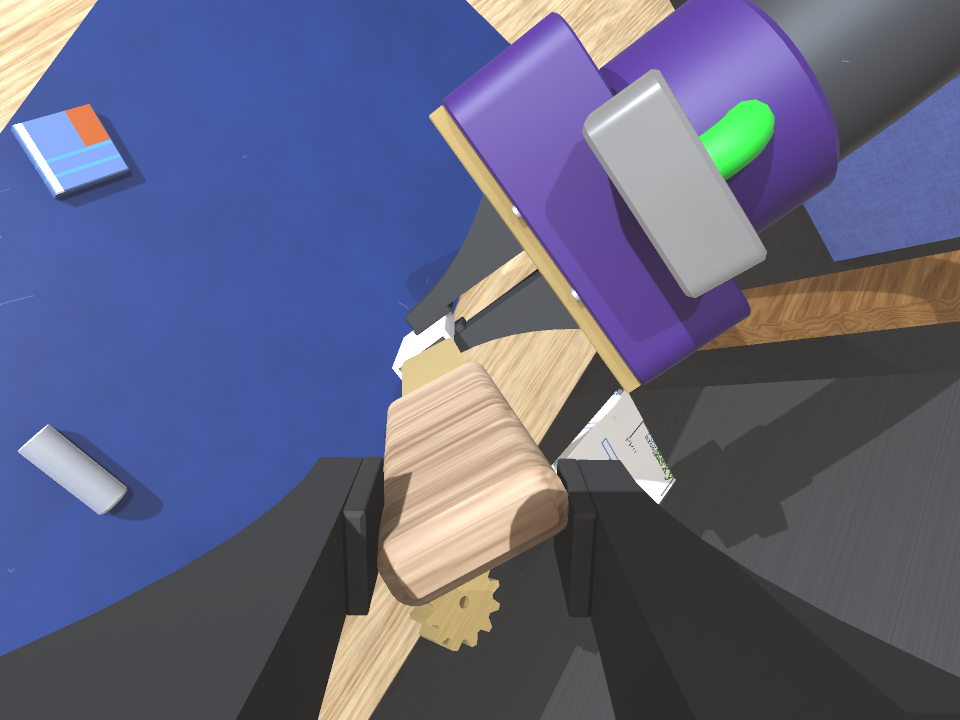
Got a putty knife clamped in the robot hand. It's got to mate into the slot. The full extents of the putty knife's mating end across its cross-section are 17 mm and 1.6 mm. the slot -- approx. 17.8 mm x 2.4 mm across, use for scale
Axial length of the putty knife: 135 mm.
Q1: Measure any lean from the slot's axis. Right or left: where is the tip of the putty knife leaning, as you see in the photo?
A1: left
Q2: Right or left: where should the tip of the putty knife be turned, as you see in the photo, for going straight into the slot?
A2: right
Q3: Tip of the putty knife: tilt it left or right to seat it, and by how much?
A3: Right by 5°
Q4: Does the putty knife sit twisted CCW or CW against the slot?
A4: It sits twisted 10° CW.
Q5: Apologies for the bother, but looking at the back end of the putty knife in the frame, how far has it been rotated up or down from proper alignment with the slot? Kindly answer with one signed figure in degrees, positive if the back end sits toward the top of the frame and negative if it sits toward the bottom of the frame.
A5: +4°
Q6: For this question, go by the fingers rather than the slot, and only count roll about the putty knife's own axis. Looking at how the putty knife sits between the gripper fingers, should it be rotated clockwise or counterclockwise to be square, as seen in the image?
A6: Clockwise
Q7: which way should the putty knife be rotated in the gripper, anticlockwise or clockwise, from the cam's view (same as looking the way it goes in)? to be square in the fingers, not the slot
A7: clockwise
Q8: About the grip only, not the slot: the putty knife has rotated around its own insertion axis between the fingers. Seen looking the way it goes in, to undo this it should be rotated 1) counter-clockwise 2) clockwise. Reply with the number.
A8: 2
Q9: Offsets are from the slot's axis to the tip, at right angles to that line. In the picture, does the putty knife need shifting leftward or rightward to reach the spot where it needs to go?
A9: It needs shifting leftward.
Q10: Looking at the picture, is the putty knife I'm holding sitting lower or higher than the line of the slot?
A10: higher
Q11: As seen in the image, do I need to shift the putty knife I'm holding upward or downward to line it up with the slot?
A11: downward
